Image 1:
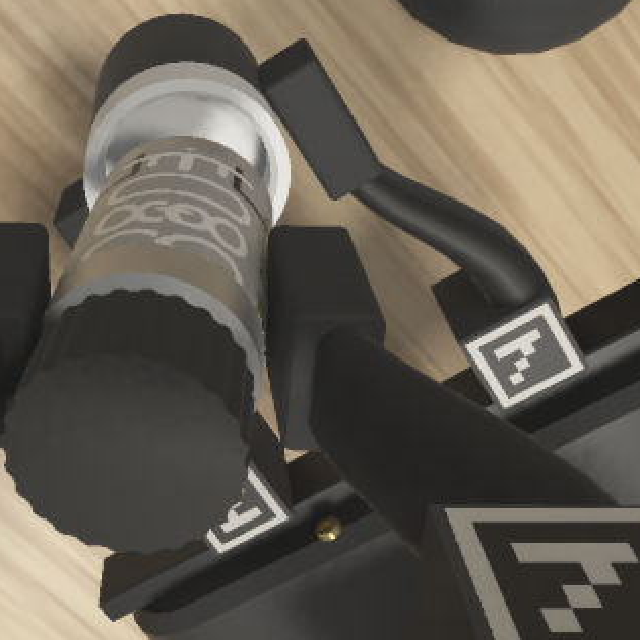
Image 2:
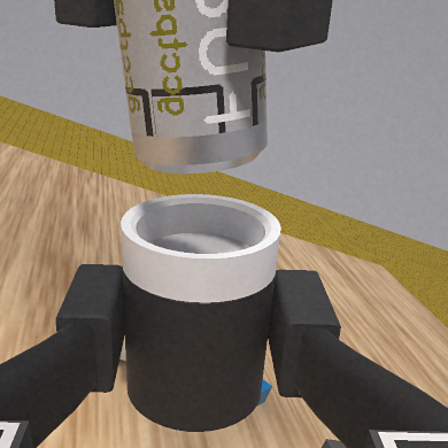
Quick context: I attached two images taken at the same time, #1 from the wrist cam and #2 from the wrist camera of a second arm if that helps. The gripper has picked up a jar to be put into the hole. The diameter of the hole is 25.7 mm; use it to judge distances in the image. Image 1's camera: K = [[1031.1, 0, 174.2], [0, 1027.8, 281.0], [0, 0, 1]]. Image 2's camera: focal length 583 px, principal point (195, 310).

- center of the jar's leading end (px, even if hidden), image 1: (186, 213)
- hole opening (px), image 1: (187, 179)
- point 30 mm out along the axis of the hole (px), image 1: (194, 267)
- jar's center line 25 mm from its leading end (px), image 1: (164, 298)
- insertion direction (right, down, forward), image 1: [-0.02, -0.46, 0.89]
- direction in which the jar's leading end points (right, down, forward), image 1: [0.11, -0.47, 0.88]
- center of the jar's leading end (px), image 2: (201, 158)
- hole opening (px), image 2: (200, 222)
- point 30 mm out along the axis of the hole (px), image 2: (207, 59)
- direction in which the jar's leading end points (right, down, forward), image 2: [0.08, 0.88, 0.47]
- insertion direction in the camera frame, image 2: [-0.03, 0.85, 0.53]
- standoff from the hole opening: 13 mm
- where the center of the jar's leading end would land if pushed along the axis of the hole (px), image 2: (199, 222)
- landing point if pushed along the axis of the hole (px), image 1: (184, 179)

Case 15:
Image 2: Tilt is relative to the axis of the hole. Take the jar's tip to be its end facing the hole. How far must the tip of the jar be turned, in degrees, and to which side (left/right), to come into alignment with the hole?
7 degrees, left

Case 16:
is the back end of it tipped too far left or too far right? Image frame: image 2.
left

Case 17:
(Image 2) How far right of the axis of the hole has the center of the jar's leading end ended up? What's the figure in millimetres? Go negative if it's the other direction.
0

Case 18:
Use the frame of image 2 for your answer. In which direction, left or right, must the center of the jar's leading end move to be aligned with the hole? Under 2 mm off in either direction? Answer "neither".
neither

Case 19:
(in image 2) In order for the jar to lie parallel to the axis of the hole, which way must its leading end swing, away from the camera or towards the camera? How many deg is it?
4° away
